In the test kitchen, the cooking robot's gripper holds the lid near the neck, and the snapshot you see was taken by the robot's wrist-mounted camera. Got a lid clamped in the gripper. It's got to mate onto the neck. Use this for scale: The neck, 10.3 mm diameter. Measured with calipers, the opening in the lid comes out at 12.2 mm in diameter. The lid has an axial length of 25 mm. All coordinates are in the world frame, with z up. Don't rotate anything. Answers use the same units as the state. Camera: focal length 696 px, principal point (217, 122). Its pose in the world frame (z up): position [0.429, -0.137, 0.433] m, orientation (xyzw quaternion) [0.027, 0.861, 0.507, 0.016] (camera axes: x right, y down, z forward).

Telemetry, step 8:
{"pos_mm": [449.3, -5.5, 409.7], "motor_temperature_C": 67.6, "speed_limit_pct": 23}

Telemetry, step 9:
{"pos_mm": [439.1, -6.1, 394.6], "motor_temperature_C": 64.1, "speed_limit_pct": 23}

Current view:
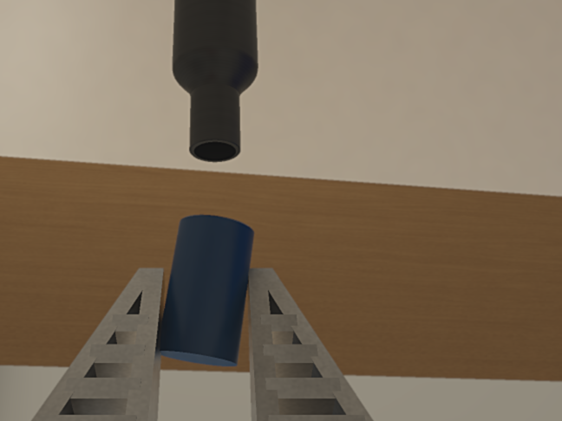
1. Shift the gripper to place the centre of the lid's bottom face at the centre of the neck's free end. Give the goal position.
[439.3, -10.0, 380.2]
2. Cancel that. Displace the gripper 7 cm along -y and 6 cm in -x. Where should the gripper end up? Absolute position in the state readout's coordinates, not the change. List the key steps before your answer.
Now at [439.1, -6.1, 394.6]
Move by [-60.0, -70.0, 0.0]
x: 439.1 - 60.0 = 379.1
y: -6.1 - 70.0 = -76.1
z: 394.6 + 0.0 = 394.6
Answer: [379.1, -76.1, 394.6]
